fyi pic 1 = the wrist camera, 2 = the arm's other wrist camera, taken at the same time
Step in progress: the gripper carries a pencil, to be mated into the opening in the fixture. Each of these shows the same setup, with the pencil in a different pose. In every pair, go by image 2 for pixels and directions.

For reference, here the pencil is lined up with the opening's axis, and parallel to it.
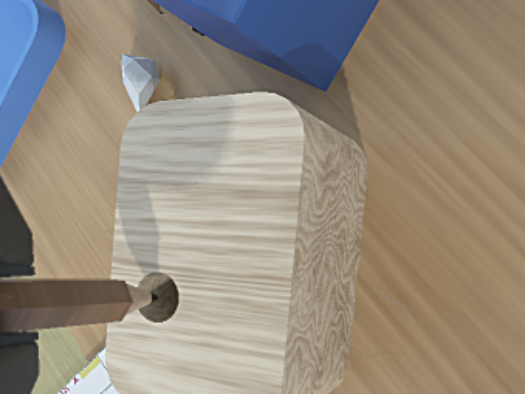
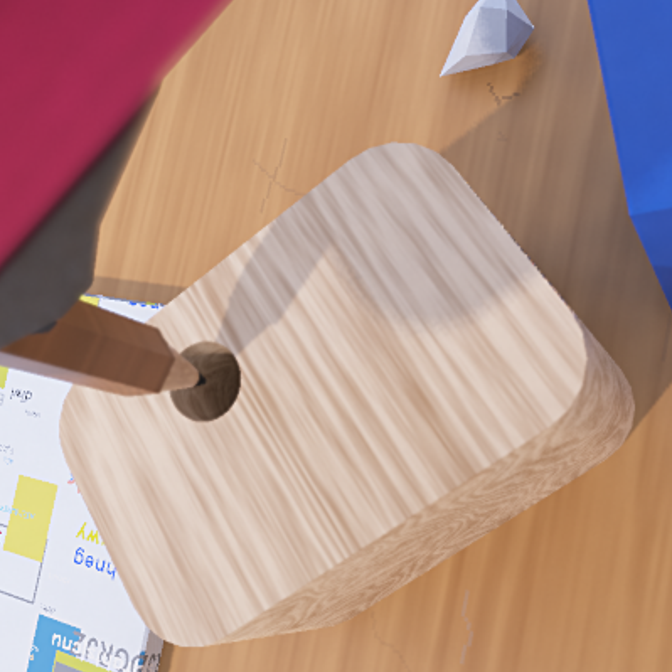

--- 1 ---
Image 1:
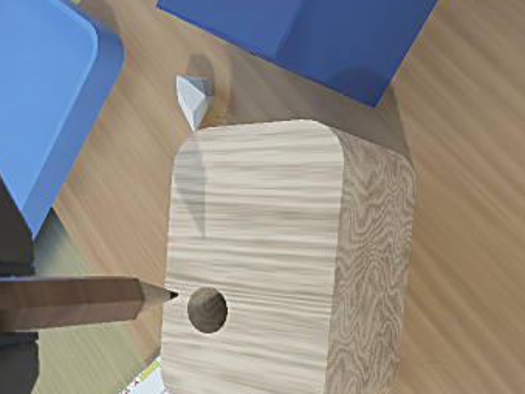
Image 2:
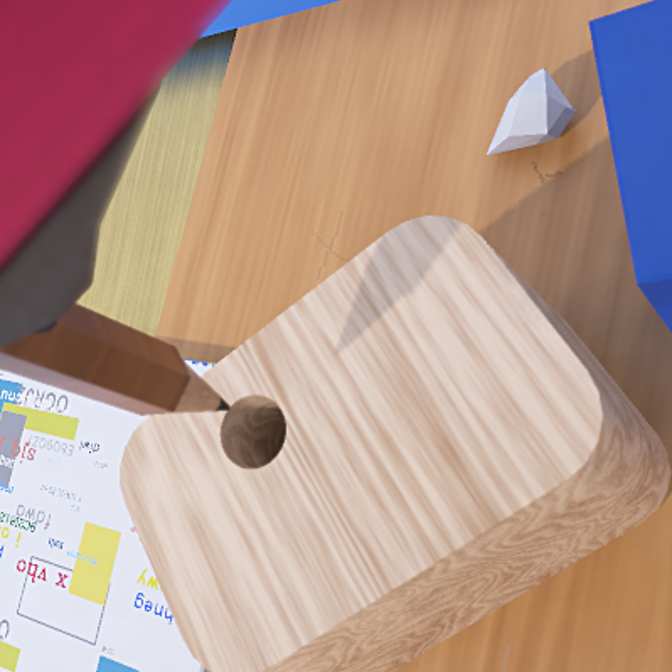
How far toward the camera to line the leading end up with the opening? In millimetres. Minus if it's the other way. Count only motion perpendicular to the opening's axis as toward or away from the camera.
-5.1
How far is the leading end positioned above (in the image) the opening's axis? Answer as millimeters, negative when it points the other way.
2.1
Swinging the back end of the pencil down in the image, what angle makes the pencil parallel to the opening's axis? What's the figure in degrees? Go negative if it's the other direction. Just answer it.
0
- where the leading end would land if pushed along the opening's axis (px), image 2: (284, 429)

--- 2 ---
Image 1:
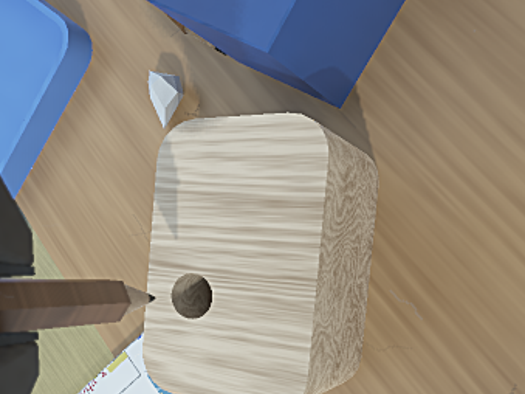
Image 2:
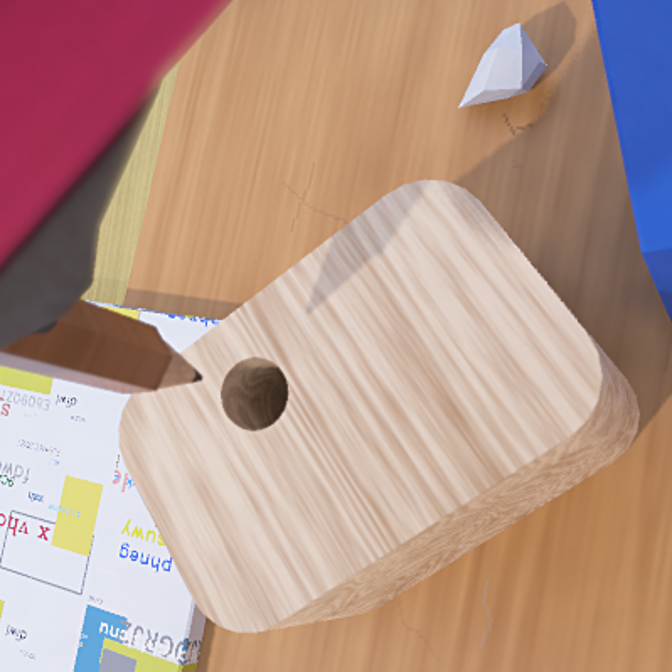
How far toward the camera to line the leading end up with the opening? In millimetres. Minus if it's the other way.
0.0
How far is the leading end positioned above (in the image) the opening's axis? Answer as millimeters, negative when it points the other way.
0.0
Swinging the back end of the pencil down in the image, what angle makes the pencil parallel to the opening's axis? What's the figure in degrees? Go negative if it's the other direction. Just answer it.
0
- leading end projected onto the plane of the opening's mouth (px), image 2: (254, 393)

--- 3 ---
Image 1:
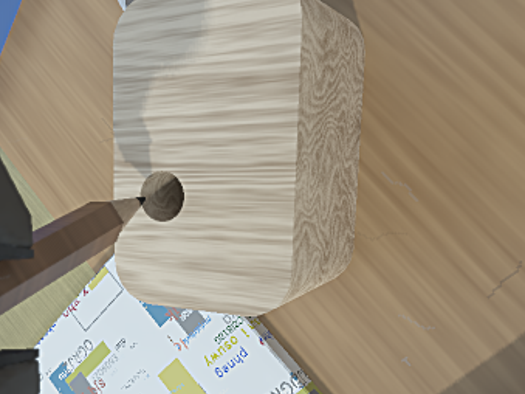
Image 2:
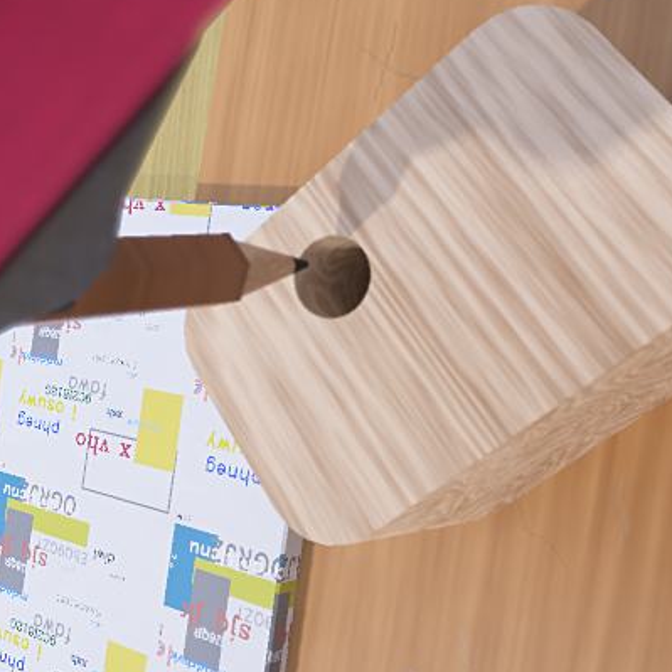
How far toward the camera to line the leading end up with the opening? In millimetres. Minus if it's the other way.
1.4
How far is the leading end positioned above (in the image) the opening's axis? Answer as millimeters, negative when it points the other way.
0.8
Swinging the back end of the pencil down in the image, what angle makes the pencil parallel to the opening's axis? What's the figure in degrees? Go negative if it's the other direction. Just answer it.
-12
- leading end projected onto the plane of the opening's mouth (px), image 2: (324, 269)
